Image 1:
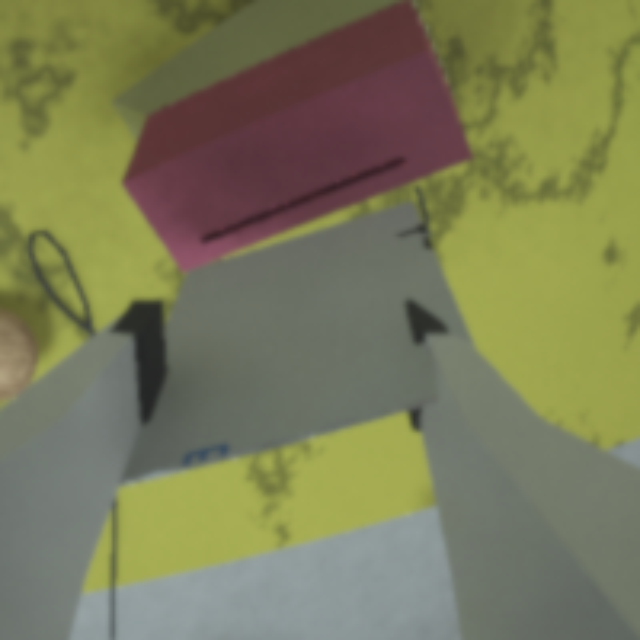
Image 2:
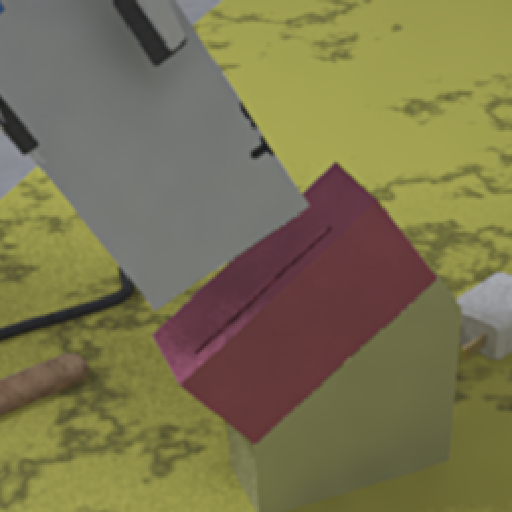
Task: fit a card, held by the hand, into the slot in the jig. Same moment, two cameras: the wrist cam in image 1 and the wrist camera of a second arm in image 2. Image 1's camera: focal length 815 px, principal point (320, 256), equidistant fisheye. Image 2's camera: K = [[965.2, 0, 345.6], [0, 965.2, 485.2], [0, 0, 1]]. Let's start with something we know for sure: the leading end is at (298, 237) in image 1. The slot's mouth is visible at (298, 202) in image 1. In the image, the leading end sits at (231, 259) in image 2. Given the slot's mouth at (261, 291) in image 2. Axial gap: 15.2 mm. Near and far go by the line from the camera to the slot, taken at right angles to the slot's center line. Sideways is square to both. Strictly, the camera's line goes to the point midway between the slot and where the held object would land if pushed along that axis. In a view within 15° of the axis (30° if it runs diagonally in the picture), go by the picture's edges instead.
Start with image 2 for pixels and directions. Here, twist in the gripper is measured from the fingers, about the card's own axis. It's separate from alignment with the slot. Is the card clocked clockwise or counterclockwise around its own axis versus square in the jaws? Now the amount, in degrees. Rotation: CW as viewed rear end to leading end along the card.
18° counterclockwise
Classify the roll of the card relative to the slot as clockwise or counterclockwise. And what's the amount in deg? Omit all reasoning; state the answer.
7° clockwise
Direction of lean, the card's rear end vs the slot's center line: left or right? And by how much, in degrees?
8° right
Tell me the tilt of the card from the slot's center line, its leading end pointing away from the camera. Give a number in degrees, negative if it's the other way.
-14
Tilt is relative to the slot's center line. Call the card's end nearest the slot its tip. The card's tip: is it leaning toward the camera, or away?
toward
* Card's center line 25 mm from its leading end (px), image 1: (297, 276)
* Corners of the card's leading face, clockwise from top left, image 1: (193, 268), (406, 202), (407, 206), (194, 271)
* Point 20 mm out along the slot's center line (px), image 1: (297, 250)
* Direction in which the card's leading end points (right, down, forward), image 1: [-0.01, -0.33, 0.94]
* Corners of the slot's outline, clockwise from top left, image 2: (195, 350), (327, 227), (329, 230), (197, 353)
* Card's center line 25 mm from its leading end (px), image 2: (178, 186)
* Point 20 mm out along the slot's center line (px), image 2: (220, 249)
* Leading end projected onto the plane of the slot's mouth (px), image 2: (262, 290)
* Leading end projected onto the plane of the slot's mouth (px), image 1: (299, 201)
